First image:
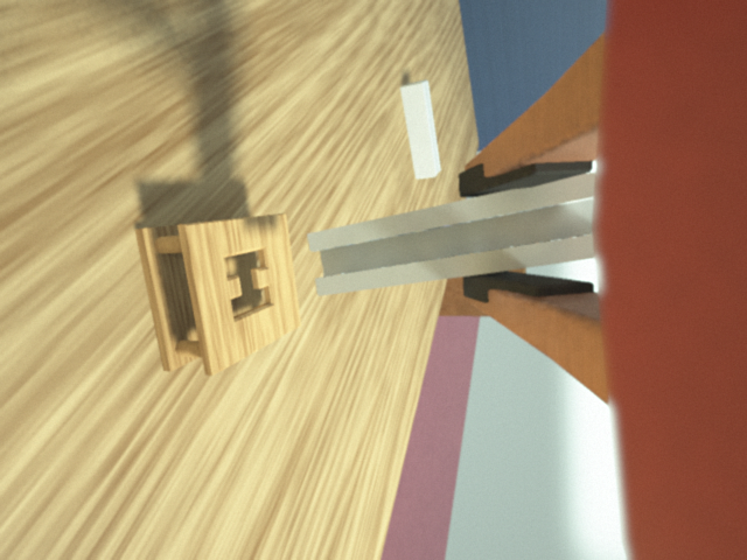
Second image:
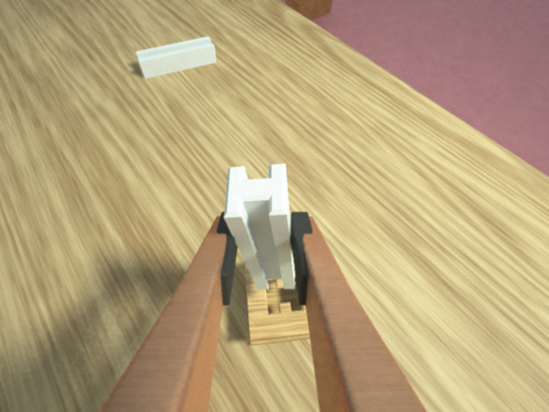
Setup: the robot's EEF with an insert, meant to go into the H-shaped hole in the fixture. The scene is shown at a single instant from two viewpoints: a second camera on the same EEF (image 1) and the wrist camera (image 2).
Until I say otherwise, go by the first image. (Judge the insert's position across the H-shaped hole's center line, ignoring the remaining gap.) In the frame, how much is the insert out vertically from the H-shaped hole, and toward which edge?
5.1 mm, toward the top edge
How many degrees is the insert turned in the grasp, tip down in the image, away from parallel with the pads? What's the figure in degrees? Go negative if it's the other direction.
6.6
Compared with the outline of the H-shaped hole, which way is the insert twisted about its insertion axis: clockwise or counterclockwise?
It's twisted clockwise.
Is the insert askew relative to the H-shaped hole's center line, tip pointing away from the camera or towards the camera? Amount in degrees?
1.4 degrees away
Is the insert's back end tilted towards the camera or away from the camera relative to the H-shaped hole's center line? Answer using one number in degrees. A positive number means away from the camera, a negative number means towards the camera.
-1.4
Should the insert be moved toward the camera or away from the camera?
toward the camera
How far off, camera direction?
3.5 mm too far from the camera.
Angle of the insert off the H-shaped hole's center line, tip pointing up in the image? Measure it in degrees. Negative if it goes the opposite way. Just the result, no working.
-6.5
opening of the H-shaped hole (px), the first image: (251, 282)
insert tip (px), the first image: (325, 263)
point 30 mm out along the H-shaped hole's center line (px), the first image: (332, 280)
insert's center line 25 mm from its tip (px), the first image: (401, 250)
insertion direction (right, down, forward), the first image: [-0.91, 0.02, 0.41]
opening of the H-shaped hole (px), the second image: (283, 294)
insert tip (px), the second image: (276, 272)
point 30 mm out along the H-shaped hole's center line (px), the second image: (286, 276)
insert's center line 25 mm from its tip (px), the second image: (271, 253)
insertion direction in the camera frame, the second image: [-0.02, 0.53, 0.85]
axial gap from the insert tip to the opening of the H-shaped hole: 25.8 mm
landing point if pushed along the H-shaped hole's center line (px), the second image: (274, 287)
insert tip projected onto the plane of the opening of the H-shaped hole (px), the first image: (257, 266)
